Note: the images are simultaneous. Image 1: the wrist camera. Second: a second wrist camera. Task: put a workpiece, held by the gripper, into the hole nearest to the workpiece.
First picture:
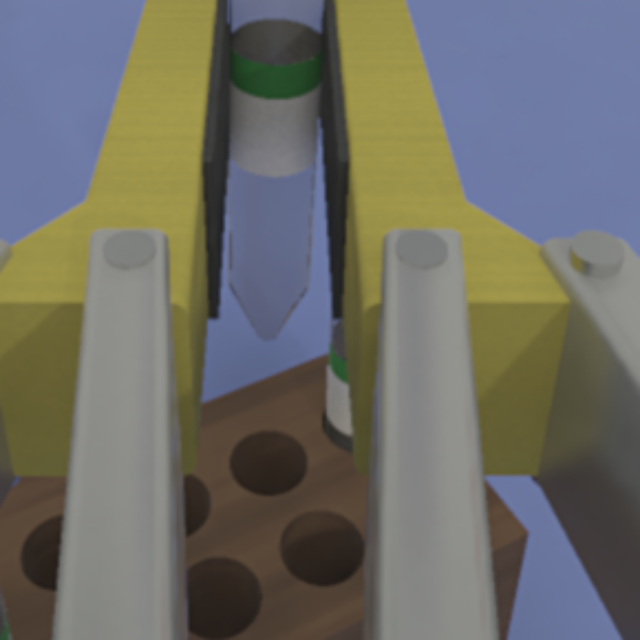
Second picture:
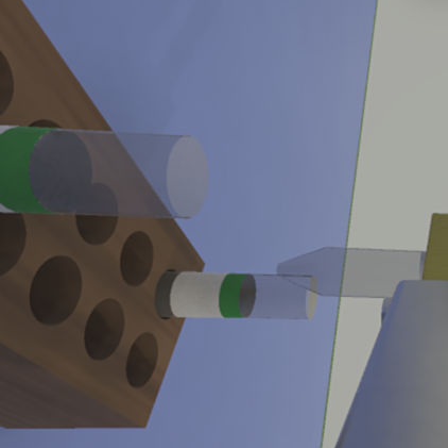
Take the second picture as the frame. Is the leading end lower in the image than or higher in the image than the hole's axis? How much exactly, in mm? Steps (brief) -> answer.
Leading end at x=278, y=269, hole at x=137, y=258
Gap along the axis ≈ 35.0 mm
Pushed straight in, it lands at x=128, y=265
Its miss has a component of 7.0 px toward the bottom of the picture
Scale that way ≈ 4.11 px/mm
Offset = 7.0 / 4.11 = 1.7 mm
=> 1.7 mm lower
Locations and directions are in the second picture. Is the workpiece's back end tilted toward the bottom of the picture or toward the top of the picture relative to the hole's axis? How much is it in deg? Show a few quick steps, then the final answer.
Leading end at x=278, y=269
30 mm back along its center line: x=400, y=274
If it were straight, that would be at x=400, y=273
The difference has a component of 1.3 px toward the bottom of the picture
At about 3.94 px/mm, that's 1.3 / 3.94 = 0.3 mm
Its back end leans asin(0.3 / 30) = 1° that way, so its leading end points toward the top of the picture
=> 1 degree down
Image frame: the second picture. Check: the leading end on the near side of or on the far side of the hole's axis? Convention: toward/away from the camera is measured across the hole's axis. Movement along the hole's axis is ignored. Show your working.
The second picture: leading end at x=278, y=269, hole at x=137, y=258
The first picture: leading end at x=267, y=333, hole at x=268, y=462
Let g be the gap along the axis, d the offset away from the second picture's camera, and s the offset downward in the second picture
s ≈ 1.7 mm
In the second picture it looks 28.9 mm out along the axis: 0.87 g + 0.49 d = 28.9
In the first picture it looks -0.4 mm across the axis (right is positive): 0.53 d + 0.85 s = -0.4
Solving: g = 35.2 mm, d = -3.5 mm
=> near side
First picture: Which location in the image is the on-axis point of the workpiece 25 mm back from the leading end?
x=271, y=206
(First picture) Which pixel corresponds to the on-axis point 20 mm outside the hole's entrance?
x=269, y=382
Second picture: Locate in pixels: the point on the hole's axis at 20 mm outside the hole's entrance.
x=221, y=261
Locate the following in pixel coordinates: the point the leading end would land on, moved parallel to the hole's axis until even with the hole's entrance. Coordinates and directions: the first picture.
x=266, y=480
